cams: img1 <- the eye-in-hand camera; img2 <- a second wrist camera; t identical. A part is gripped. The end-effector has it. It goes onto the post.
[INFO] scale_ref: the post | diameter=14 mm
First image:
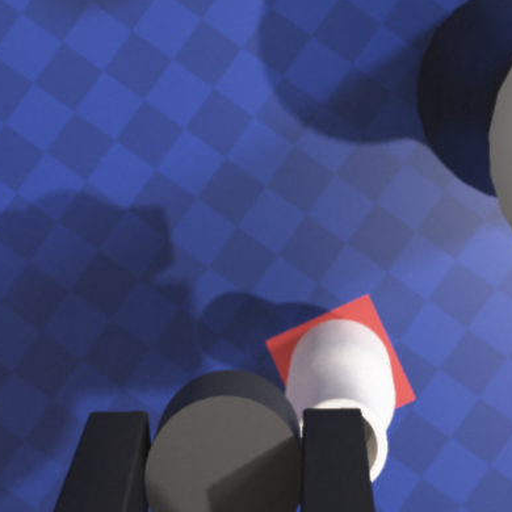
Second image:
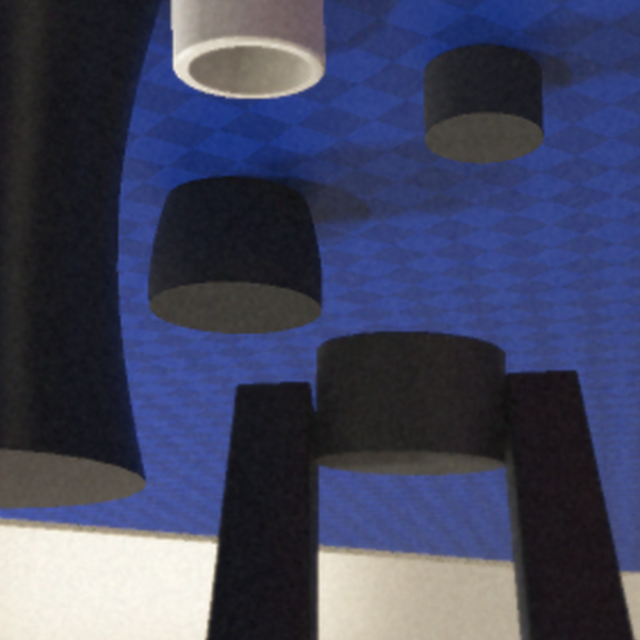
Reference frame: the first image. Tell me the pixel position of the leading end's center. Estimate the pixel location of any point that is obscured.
x=228, y=443
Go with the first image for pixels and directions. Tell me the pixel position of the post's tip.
x=339, y=447
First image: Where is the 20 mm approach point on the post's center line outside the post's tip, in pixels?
x=339, y=502
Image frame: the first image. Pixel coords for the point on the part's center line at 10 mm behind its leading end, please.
x=225, y=473
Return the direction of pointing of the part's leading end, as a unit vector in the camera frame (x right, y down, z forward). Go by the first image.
[-0.04, 0.06, 1.00]
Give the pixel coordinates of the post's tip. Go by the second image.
x=250, y=71
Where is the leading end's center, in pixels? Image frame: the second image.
x=411, y=351
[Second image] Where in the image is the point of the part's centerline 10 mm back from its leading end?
x=409, y=452
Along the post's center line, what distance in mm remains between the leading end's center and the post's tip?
25 mm
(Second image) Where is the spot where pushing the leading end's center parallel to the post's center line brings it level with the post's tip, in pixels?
x=400, y=104
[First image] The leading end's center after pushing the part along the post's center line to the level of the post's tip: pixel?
x=246, y=384
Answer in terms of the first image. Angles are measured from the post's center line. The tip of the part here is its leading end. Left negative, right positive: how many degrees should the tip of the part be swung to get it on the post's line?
3.6°
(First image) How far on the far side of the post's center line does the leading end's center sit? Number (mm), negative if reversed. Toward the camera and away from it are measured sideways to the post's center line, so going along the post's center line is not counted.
-7
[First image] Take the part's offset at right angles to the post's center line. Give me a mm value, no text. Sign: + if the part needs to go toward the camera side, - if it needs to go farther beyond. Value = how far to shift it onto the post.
-7
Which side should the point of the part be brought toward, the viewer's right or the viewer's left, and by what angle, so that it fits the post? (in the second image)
The viewer's left, 3.7°
